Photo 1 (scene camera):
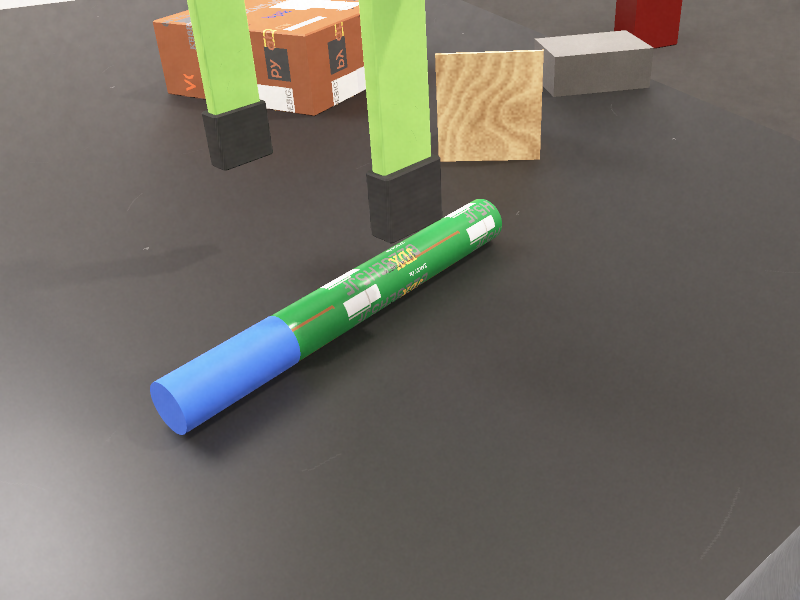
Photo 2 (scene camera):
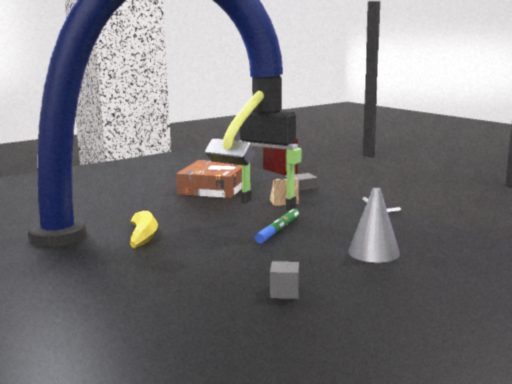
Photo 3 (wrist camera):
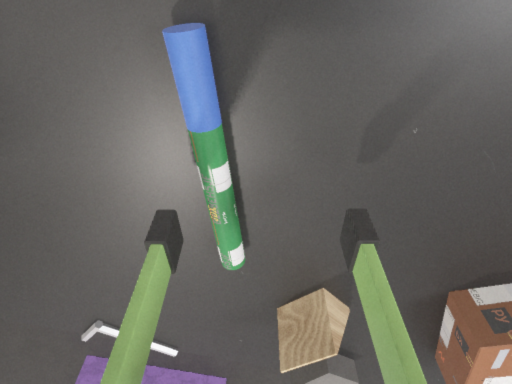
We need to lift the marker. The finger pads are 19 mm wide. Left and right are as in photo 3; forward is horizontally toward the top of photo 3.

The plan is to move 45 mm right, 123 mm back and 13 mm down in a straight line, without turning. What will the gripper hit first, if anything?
Nothing
